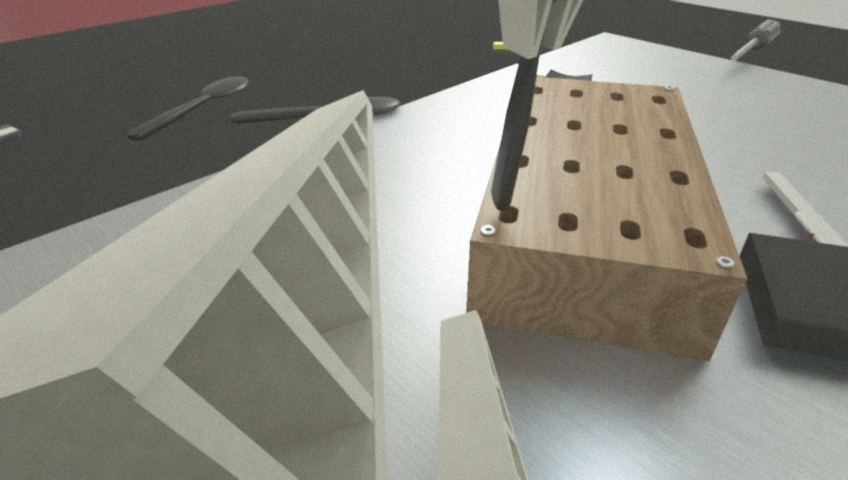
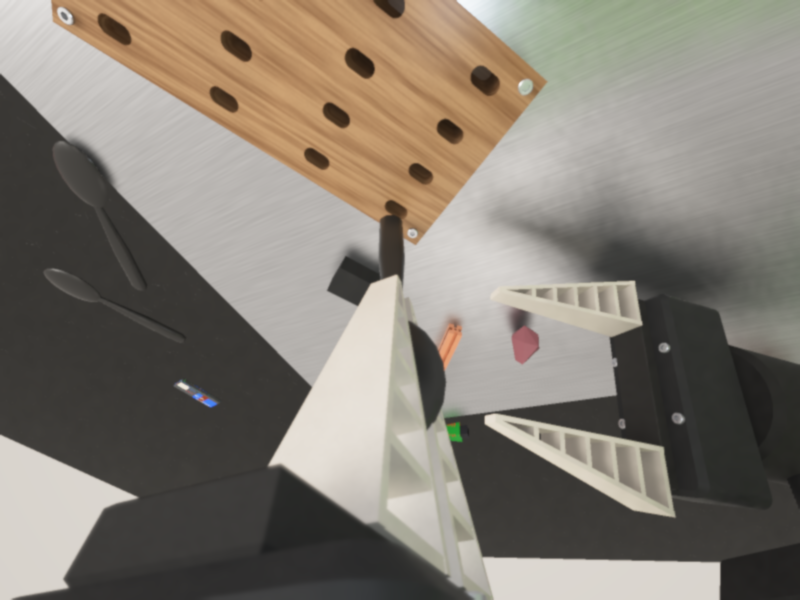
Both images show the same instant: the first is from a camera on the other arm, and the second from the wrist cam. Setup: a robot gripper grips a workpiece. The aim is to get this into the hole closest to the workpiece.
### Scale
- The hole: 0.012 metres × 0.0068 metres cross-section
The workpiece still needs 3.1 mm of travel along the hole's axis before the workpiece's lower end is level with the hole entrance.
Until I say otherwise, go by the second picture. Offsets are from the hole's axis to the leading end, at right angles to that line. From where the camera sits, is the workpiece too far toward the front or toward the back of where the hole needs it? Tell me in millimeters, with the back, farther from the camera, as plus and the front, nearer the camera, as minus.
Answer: +3.5 mm
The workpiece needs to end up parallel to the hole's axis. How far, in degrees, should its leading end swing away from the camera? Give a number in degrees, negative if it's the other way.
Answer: -3.9
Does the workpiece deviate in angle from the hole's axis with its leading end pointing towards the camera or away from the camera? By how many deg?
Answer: Away, 3.9°
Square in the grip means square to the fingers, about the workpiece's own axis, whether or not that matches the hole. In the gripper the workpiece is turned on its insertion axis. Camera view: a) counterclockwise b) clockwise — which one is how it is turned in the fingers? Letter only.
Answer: b
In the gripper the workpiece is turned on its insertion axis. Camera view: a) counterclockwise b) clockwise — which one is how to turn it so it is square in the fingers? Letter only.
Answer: a
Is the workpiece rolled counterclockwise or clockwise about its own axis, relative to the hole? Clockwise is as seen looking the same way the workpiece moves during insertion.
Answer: Counterclockwise
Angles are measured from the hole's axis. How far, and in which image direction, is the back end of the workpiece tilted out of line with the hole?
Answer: 7.6° to the right
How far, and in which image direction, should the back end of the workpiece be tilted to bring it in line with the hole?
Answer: 7.6° to the left
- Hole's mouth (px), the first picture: (508, 214)
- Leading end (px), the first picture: (499, 205)
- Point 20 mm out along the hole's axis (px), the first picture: (513, 165)
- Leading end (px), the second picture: (390, 218)
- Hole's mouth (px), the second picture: (396, 209)
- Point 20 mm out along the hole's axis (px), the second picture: (390, 230)
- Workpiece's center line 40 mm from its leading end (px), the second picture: (391, 264)
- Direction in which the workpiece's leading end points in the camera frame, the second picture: [-0.03, -0.64, 0.77]
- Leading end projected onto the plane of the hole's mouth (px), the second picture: (391, 215)
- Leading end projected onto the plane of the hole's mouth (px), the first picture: (498, 212)
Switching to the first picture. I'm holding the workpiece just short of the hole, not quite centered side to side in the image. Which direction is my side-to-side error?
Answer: Leftward.
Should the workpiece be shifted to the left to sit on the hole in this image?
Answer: No
